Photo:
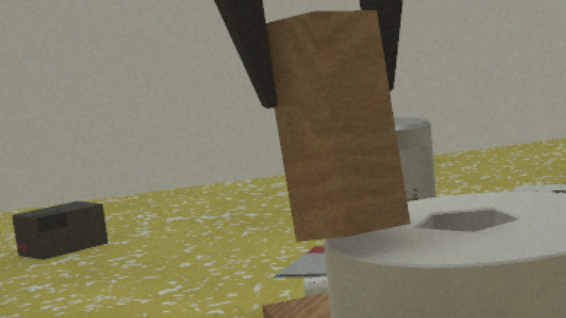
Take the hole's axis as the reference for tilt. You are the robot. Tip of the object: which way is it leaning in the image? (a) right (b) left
a

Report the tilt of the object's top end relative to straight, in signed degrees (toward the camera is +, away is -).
-9°

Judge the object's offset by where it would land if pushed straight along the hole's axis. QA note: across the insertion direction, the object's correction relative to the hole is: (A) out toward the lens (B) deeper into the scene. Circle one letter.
B

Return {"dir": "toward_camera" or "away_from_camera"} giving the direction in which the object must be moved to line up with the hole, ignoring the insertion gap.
{"dir": "away_from_camera"}

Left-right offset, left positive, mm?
37.3 mm

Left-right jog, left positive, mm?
-37.3 mm
